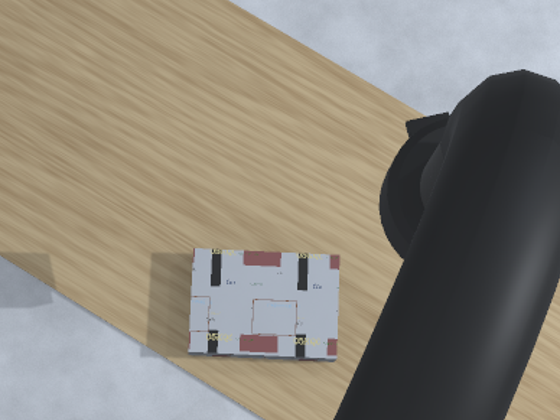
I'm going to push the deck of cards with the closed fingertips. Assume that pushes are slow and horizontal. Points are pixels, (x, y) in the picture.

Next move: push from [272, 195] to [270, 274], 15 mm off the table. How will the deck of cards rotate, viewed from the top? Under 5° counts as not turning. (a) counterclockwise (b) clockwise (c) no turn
c
